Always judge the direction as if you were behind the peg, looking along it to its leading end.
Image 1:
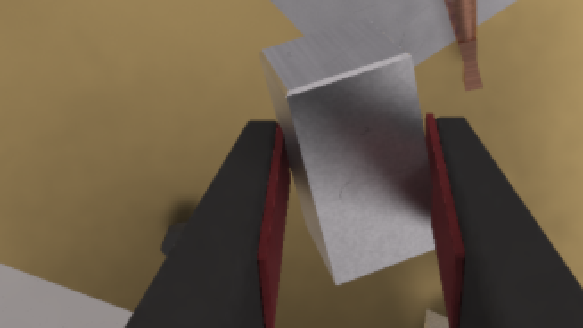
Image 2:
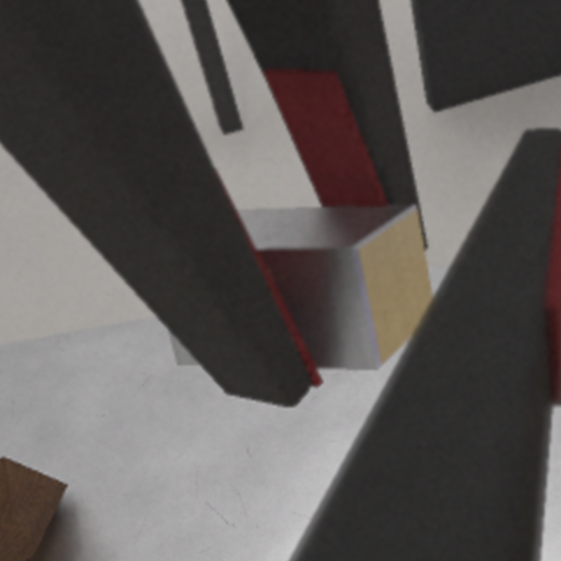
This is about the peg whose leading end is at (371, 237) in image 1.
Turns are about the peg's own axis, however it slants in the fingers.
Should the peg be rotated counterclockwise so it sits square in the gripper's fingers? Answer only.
No
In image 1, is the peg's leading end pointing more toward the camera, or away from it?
Away
